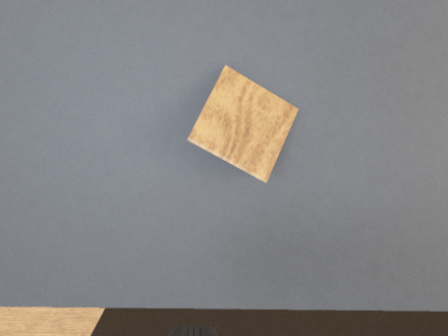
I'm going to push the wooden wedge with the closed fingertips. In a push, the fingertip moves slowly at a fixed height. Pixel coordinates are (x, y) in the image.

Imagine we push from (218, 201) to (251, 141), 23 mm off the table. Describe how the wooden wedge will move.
It slides, and turns counterclockwise by about 30° (seen from above).

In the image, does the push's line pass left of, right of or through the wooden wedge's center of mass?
Right of it

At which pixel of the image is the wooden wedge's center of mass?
(239, 132)

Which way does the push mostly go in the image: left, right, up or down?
up
